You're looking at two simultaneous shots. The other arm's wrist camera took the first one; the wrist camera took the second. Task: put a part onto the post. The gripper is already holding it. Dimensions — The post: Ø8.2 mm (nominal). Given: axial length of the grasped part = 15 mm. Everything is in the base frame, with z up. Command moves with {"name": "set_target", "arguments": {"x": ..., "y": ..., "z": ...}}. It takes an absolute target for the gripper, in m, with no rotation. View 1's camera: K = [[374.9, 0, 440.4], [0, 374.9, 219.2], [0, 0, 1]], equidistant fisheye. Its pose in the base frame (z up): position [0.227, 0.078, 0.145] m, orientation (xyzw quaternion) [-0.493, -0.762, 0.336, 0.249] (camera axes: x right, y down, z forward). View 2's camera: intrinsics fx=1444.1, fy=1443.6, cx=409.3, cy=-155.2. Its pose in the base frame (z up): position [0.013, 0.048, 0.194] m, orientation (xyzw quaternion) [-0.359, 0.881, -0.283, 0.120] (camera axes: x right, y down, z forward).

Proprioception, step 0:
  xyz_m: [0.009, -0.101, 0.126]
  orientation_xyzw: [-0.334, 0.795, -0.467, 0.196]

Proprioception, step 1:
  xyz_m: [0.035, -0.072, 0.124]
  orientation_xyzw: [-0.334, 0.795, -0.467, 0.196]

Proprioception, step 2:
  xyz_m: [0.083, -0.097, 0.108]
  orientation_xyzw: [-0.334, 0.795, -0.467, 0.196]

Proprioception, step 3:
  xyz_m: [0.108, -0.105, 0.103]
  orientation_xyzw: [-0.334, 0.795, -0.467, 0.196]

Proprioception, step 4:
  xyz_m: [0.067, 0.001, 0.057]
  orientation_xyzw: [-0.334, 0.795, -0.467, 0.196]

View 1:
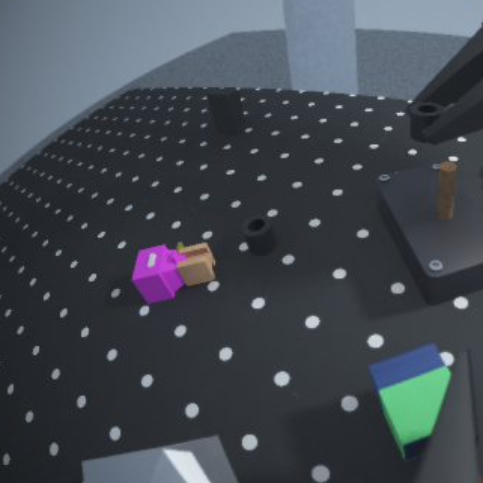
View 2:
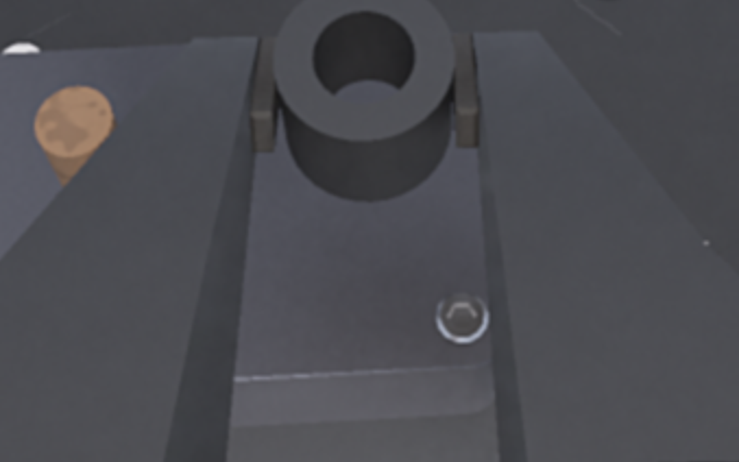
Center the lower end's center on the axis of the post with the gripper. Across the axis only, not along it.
{"name": "set_target", "arguments": {"x": 0.090, "y": 0.023, "z": 0.057}}
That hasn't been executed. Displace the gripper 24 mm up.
{"name": "set_target", "arguments": {"x": 0.067, "y": 0.001, "z": 0.081}}
